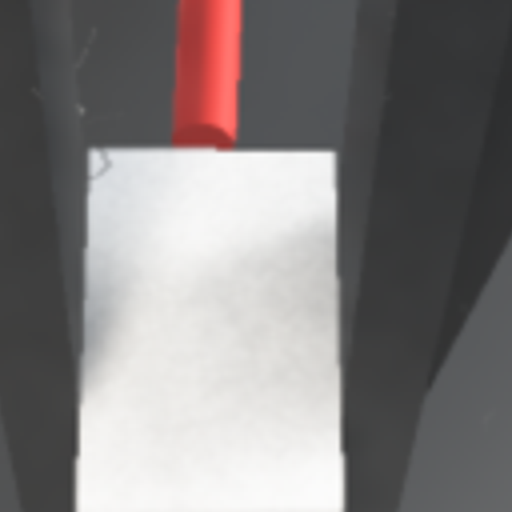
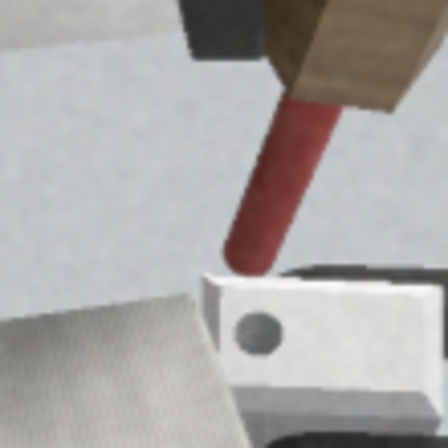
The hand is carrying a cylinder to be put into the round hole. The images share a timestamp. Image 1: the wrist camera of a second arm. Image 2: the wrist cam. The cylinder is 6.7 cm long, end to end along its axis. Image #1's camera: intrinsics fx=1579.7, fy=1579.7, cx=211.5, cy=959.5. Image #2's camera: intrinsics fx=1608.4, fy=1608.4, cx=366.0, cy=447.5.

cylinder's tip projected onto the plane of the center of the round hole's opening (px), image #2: (243, 341)
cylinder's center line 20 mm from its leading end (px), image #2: (291, 150)
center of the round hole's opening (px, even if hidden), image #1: (214, 336)
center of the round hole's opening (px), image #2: (258, 333)
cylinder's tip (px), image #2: (248, 255)
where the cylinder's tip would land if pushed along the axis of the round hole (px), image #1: (201, 350)
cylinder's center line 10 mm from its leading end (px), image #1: (207, 40)
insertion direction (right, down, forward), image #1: [-0.01, 0.95, -0.31]
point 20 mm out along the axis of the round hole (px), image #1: (215, 143)
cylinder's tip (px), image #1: (203, 144)
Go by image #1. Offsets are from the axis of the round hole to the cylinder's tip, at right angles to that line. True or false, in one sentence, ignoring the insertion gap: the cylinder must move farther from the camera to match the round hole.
False, it must not move farther from the camera.
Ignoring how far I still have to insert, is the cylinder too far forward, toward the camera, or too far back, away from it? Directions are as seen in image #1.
It's too far back.
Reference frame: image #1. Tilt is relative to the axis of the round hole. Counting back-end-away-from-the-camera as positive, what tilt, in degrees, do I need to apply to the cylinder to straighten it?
10 degrees
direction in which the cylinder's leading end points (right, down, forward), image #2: [-0.26, 0.36, 0.90]
